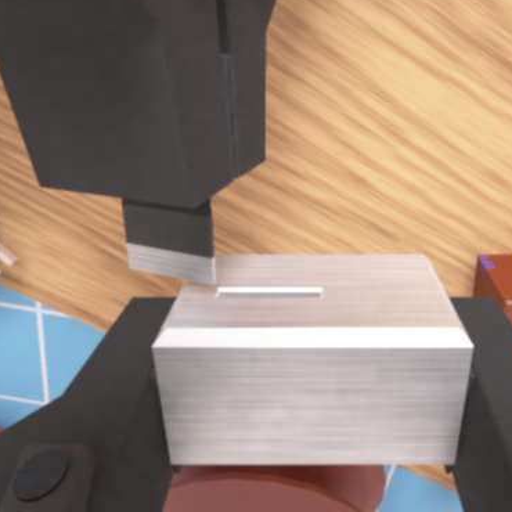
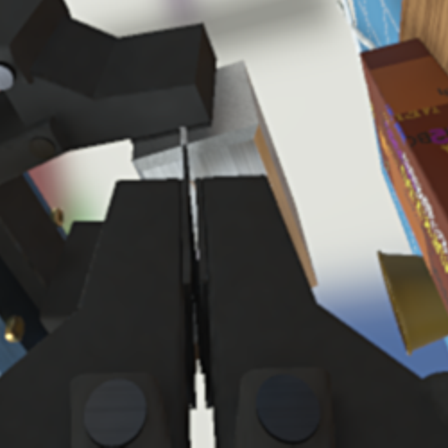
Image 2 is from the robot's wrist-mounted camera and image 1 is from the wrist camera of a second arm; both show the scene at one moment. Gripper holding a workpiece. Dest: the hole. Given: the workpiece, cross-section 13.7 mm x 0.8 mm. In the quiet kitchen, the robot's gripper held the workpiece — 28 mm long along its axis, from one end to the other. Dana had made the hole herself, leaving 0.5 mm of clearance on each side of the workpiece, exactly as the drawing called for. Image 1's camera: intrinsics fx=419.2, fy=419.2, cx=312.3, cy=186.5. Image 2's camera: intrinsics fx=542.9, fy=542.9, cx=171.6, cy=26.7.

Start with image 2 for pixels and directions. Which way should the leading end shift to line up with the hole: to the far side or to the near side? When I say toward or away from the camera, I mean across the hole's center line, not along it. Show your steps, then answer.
Image 2: leading end at (184, 163), hole at (211, 211)
Image 1: leading end at (171, 275), hole at (269, 292)
Let g be the gap along the axis, d the offset away from image 2's camera, and s the offset to the right in image 2
s ≈ -3.9 mm
In image 2 it looks -7.3 mm out along the axis: 0.71 g + 0.71 d + 0.02 s = -7.3
In image 1 it looks 3.3 mm out along the axis: 0.83 g - 0.22 d + 0.51 s = 3.3
Solving: g = 2.9 mm, d = -13.1 mm
Final answer: Far side
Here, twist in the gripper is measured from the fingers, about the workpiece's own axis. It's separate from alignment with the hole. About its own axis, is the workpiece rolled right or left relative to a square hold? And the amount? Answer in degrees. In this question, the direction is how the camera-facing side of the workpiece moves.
0°
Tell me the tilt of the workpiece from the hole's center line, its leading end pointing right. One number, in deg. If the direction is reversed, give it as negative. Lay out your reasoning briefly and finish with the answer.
Leading end at (184, 163)
20 mm back along its center line: (194, 273)
If it were straight, that would be at (188, 272)
The difference has a component of 6.6 px right
At about 8.2 px/mm, that's 6.6 / 8.2 = 0.8 mm
Its rear end leans asin(0.8 / 20) = 2° that way, so its leading end points left
Final answer: -2
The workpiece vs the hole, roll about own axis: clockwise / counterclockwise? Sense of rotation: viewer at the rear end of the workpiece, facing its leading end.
Clockwise
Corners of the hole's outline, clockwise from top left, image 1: (219, 289), (320, 289), (320, 296), (217, 296)
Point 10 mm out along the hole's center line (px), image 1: (267, 229)
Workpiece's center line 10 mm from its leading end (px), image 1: (165, 208)
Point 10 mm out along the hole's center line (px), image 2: (215, 260)
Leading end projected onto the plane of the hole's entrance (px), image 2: (184, 151)
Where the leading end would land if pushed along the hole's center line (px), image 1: (174, 292)
